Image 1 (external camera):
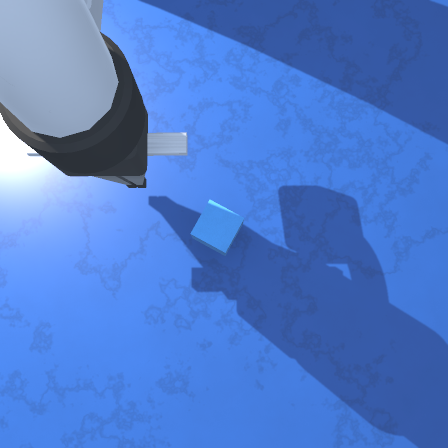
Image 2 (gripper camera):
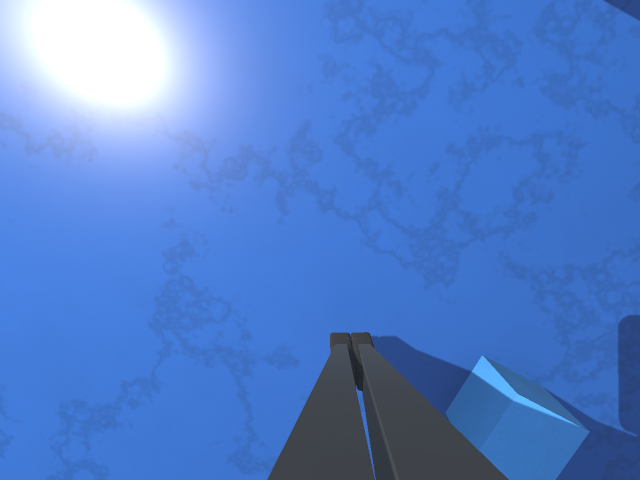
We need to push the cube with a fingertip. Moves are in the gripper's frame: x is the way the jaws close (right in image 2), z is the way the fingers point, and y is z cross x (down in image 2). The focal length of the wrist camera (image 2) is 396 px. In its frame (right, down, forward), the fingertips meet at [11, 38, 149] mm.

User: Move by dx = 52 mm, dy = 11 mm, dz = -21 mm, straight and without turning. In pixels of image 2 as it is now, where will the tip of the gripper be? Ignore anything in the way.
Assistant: [512, 399]

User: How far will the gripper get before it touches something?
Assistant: All the way
